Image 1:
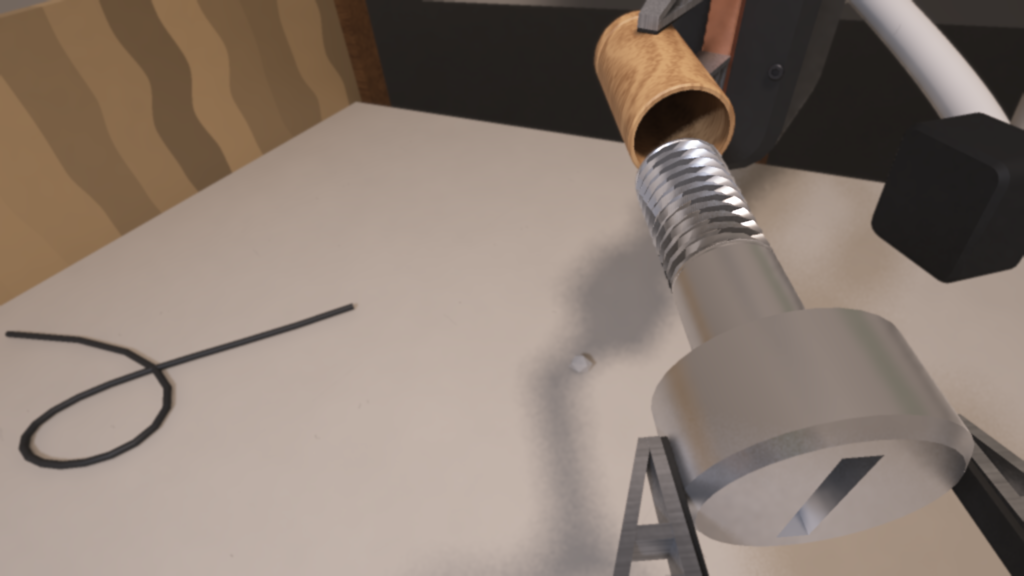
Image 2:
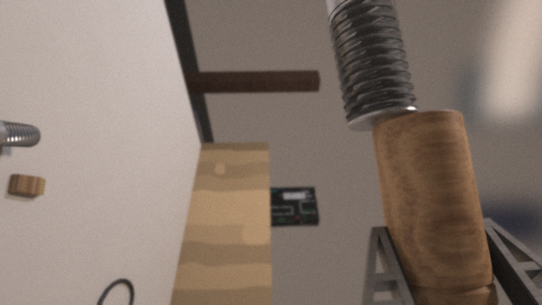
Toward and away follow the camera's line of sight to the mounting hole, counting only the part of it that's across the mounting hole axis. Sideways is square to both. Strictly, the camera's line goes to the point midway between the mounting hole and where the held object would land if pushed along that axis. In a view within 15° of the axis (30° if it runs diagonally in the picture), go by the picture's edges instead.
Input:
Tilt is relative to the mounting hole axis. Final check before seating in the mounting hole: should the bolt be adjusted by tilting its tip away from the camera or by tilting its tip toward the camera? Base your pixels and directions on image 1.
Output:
It should be adjusted by tilting its tip 3° away from the camera.

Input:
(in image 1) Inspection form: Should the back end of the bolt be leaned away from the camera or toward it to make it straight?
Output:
The back end should be leaned 3° toward the camera.

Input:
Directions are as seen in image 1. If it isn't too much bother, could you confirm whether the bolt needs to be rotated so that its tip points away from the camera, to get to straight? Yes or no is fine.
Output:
Yes

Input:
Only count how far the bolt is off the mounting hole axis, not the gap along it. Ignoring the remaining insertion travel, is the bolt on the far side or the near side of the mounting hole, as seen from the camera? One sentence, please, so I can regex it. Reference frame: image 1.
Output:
It is on the far side.

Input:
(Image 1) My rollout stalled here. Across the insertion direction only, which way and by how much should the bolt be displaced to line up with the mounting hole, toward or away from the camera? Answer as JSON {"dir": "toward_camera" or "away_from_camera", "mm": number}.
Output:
{"dir": "toward_camera", "mm": 7.8}

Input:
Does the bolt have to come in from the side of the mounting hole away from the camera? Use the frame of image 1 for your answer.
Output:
Yes

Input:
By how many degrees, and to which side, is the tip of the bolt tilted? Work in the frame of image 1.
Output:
2° to the right

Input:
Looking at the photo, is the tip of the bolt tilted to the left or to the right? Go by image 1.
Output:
To the right.

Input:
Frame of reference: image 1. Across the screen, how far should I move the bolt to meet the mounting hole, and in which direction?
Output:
4.5 mm to the right
